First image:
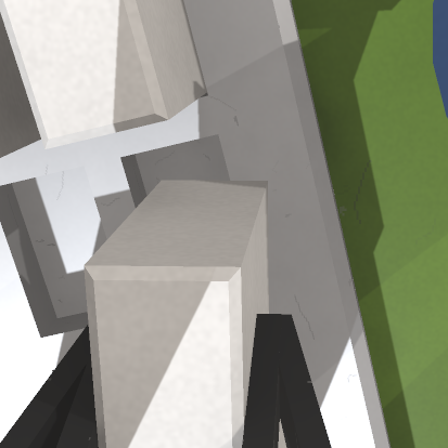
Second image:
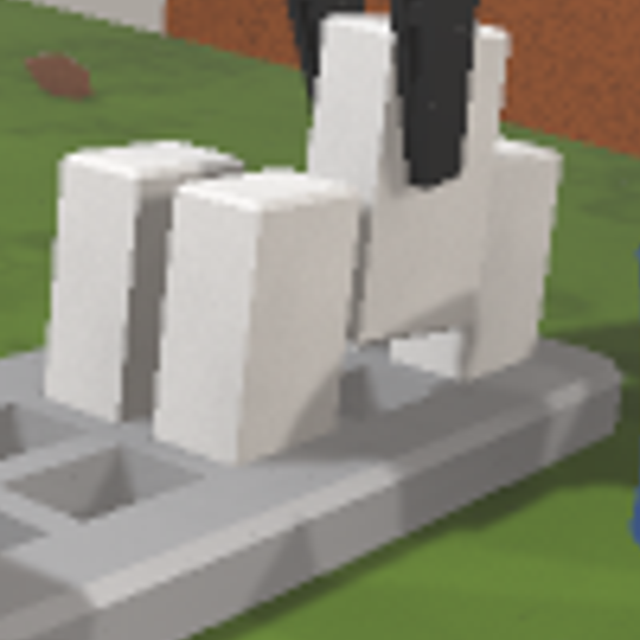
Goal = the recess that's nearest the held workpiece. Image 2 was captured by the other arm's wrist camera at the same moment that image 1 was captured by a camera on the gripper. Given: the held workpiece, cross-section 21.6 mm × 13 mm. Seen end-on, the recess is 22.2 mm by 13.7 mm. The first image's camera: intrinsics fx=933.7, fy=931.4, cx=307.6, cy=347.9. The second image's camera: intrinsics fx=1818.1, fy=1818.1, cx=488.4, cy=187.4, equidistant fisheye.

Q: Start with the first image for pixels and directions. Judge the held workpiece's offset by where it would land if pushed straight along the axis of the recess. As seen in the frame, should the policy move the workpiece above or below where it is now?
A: Above
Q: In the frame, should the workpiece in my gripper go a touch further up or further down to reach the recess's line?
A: up
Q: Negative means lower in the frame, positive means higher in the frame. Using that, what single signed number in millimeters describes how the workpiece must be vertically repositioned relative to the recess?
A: +2 mm
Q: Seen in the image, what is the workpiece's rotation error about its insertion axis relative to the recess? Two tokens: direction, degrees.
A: clockwise 13.4
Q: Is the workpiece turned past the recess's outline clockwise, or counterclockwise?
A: clockwise
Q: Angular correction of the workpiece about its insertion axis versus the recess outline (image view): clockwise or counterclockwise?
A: counterclockwise
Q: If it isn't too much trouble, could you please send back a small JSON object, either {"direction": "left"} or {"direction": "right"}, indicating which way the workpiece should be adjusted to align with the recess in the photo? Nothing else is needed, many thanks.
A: {"direction": "left"}
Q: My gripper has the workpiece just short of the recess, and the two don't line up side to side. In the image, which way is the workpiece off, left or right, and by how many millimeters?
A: Right, 5 mm
